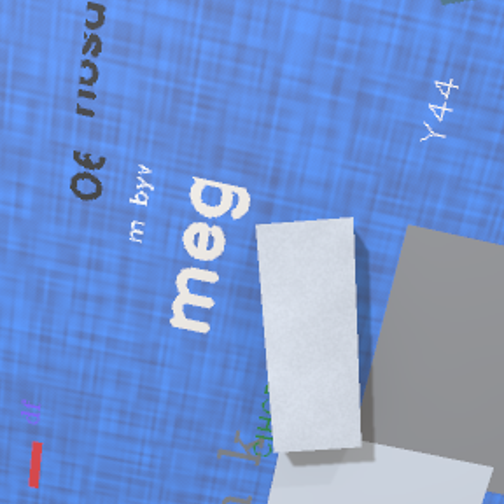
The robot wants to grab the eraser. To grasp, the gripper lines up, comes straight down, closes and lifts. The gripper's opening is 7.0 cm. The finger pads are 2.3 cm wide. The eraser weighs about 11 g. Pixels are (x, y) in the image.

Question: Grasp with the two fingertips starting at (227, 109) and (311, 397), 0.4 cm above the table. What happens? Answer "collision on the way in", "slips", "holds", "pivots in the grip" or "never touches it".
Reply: collision on the way in
